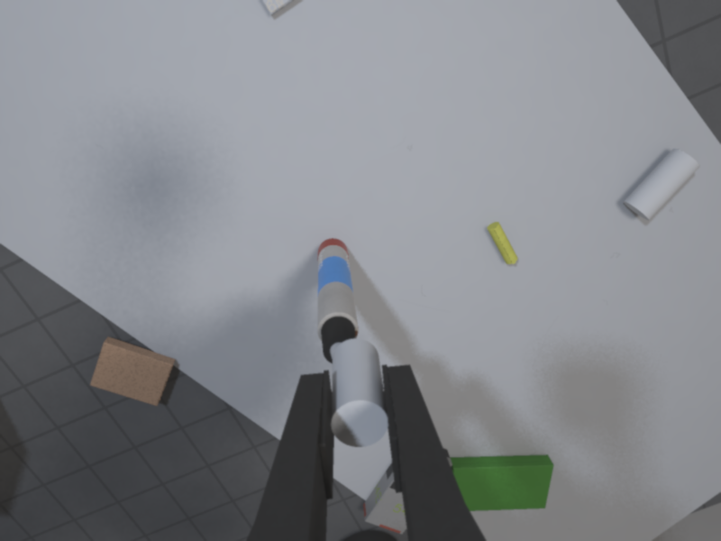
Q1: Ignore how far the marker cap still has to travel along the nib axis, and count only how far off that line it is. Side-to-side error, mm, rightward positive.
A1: 5.4 mm
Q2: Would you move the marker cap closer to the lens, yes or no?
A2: No
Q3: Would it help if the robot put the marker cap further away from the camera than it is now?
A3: Yes
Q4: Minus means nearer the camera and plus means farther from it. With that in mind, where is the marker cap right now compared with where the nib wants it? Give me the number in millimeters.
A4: -2.1 mm
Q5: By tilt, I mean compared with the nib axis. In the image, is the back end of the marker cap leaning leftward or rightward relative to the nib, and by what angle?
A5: Leftward, 2°
